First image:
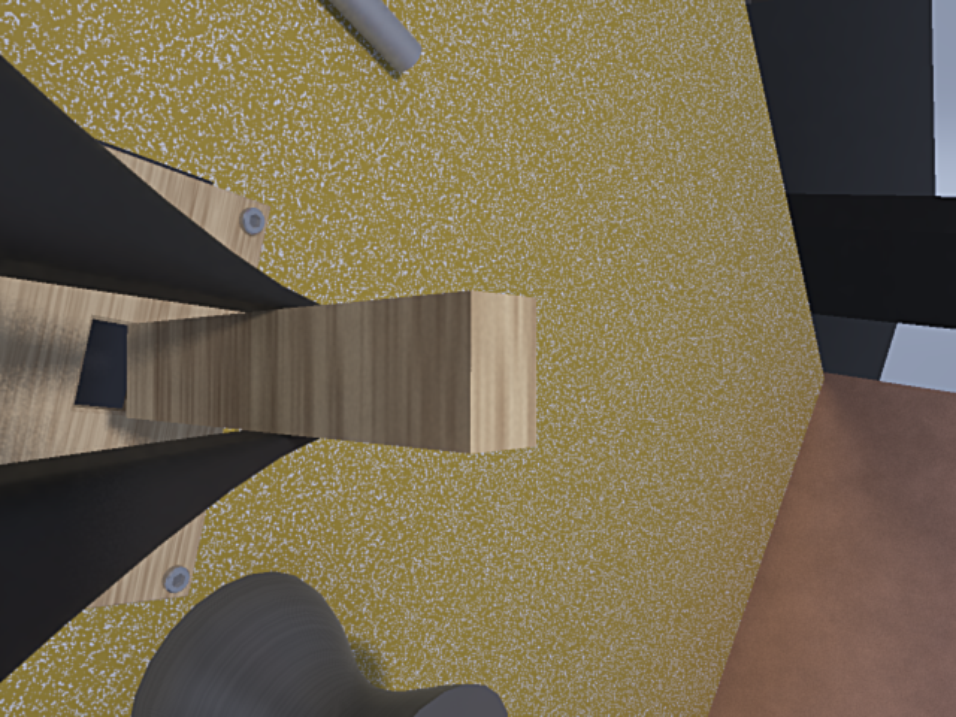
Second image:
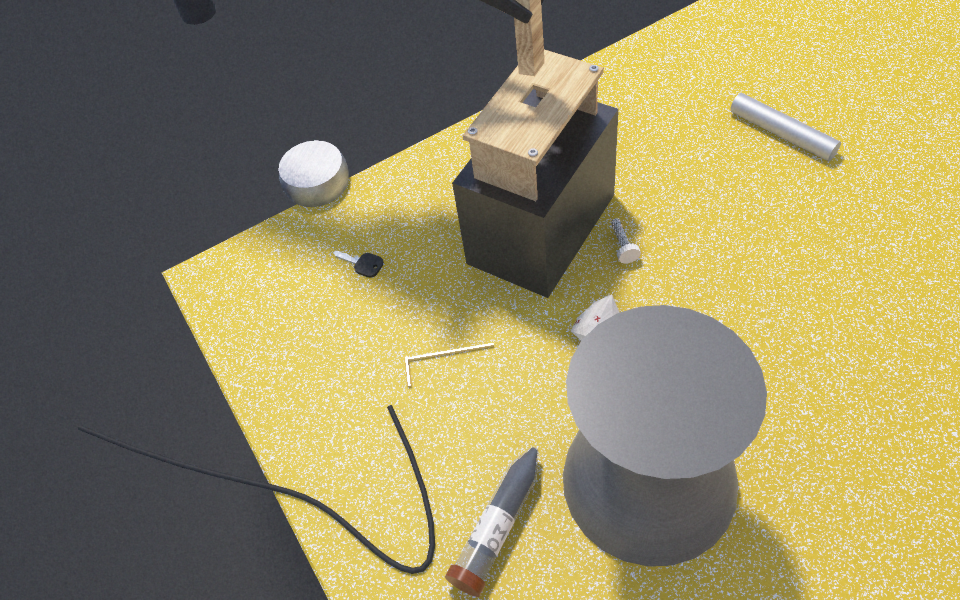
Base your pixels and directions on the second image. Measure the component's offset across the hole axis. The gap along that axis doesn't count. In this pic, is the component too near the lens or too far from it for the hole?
Too far

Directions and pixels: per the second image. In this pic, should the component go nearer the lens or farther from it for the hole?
Nearer

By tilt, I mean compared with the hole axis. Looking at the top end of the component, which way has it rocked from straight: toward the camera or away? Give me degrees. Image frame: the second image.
Away from the camera, 10°

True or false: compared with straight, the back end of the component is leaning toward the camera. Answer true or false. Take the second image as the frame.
false

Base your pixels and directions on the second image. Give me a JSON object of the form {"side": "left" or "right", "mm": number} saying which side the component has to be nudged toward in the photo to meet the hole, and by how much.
{"side": "right", "mm": 0.7}

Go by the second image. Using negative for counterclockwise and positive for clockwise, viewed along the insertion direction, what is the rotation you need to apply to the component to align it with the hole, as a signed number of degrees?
+7°
